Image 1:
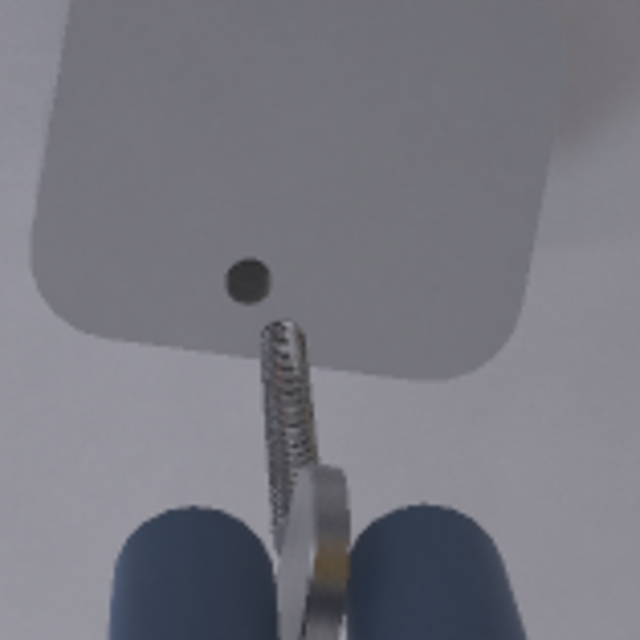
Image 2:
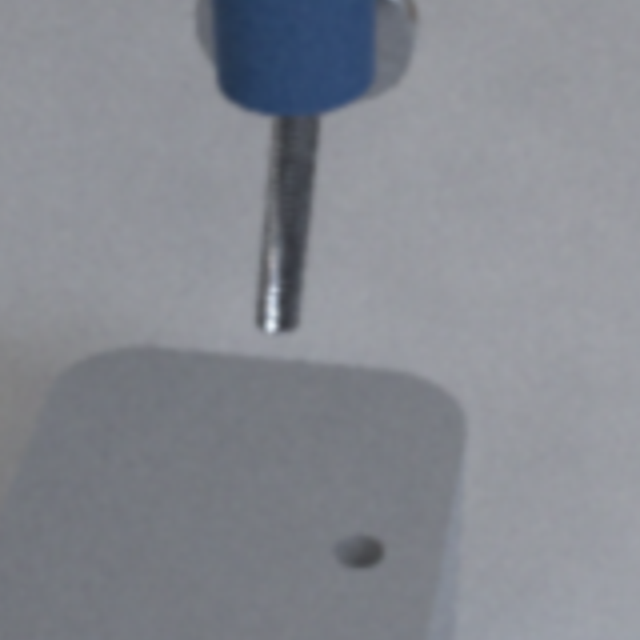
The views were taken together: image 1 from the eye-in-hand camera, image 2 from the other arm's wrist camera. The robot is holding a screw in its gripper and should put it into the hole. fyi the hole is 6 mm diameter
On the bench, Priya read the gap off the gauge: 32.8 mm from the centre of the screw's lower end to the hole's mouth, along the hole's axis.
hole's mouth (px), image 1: (248, 281)
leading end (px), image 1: (282, 339)
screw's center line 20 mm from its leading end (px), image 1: (293, 463)
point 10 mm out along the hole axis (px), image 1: (256, 320)
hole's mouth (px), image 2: (359, 551)
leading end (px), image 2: (277, 322)
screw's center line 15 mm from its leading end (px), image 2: (287, 211)
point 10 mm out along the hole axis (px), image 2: (360, 486)
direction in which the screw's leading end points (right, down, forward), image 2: [-0.04, 0.67, 0.74]
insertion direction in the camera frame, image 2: [0.04, 0.72, 0.70]
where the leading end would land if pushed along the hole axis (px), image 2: (278, 548)
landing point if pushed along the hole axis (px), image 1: (253, 208)
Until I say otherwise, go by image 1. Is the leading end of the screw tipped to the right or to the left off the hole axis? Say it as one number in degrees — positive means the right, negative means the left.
4.3
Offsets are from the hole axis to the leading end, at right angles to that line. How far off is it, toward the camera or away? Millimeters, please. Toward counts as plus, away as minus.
+9.2 mm
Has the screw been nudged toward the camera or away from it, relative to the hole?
Toward it
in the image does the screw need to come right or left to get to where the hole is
left
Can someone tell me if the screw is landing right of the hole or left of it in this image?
It's landing right of it.
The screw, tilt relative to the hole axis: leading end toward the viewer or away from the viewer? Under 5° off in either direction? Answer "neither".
neither
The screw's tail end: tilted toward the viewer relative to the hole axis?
no
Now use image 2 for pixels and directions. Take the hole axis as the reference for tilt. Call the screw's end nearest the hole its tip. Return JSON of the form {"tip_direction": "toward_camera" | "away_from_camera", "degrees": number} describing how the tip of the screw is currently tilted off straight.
{"tip_direction": "away_from_camera", "degrees": 3.3}
